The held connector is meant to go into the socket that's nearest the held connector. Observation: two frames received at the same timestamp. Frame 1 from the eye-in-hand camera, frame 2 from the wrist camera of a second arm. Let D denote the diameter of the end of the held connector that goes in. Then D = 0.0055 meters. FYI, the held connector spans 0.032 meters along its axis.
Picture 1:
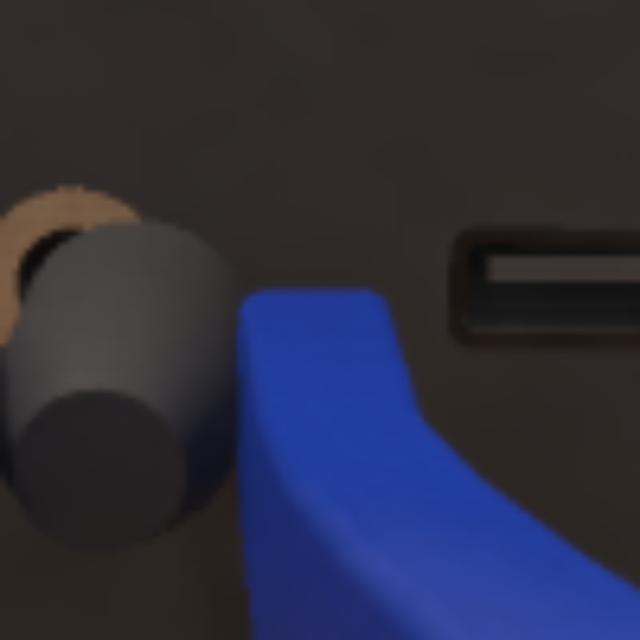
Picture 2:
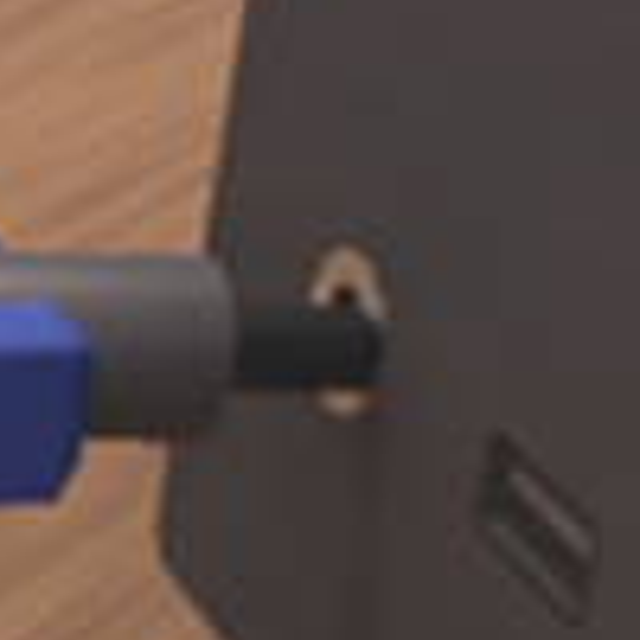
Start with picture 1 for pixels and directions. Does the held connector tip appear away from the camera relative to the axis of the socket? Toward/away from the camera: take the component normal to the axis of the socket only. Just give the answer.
no
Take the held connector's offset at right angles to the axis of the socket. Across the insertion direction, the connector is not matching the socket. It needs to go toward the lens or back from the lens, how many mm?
Back from the lens, 1.2 mm.
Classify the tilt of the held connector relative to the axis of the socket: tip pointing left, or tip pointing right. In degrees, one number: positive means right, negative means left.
+2.6
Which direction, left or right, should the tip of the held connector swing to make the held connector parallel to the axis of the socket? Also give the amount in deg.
left, 2.6°
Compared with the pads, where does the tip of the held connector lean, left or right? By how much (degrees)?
right, 4.8°
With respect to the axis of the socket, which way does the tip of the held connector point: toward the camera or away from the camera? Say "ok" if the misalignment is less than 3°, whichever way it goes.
ok
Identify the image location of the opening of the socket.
(72, 283)
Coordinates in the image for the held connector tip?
(152, 274)
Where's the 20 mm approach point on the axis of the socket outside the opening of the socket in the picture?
(50, 400)
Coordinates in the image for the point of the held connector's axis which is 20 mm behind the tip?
(121, 386)
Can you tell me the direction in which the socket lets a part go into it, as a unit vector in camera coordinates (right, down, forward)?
[0.04, -0.33, 0.94]
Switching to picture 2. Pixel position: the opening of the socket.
(345, 331)
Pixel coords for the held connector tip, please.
(370, 350)
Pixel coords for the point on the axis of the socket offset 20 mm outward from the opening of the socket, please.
(41, 336)
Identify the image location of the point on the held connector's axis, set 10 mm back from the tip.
(215, 348)
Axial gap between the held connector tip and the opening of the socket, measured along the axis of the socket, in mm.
0.2 mm
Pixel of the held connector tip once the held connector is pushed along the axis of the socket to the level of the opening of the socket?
(374, 350)
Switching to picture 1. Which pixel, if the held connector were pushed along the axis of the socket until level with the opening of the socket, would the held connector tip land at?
(152, 273)
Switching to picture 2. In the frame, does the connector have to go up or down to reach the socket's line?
It has to go up in the frame.
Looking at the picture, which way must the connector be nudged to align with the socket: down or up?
Up
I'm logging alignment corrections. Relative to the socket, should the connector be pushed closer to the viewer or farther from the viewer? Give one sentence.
It should be pushed farther from the viewer.
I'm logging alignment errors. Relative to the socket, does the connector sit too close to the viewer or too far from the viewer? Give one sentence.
It sits too close to the viewer.
